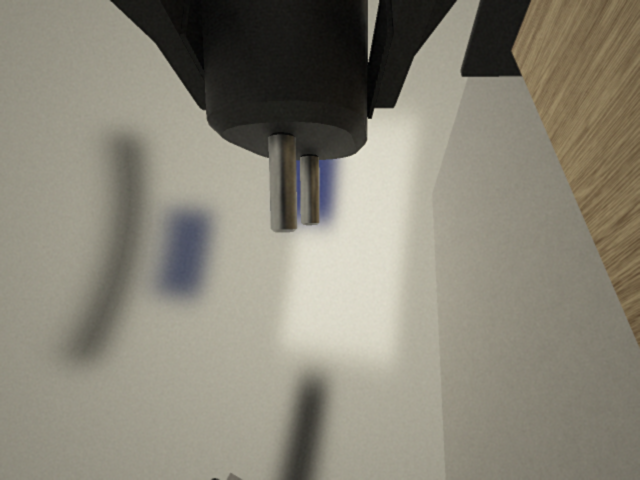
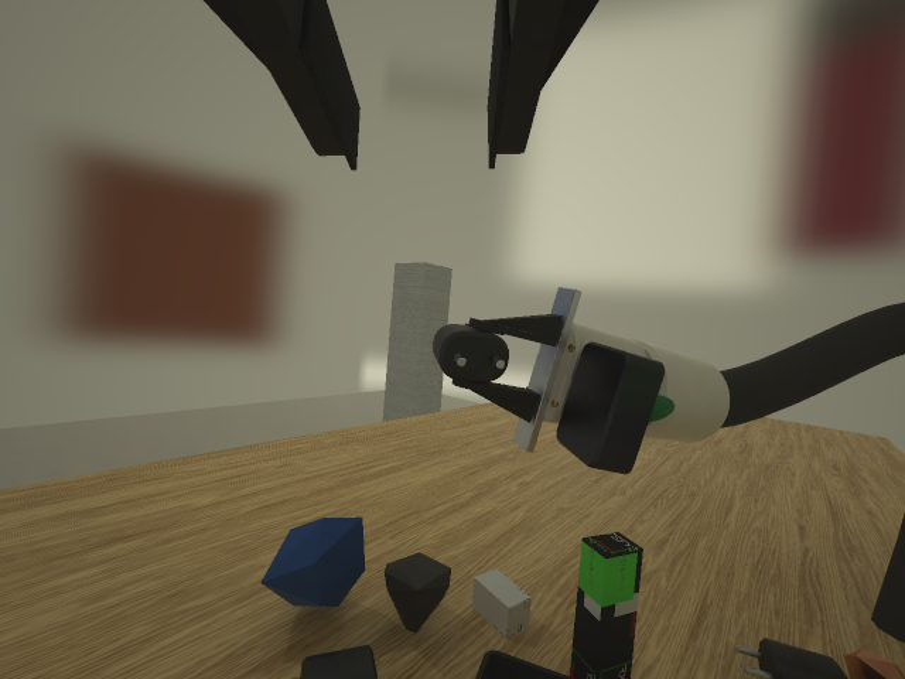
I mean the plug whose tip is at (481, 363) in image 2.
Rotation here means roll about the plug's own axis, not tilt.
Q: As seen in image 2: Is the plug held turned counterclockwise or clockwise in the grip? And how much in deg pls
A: Counterclockwise, 10.3°

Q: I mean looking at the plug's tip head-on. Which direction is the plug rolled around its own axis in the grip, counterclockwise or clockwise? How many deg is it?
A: Counterclockwise, 10.3°

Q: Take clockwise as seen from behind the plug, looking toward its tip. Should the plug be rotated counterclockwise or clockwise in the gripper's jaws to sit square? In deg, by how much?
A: Counterclockwise, 10.3°
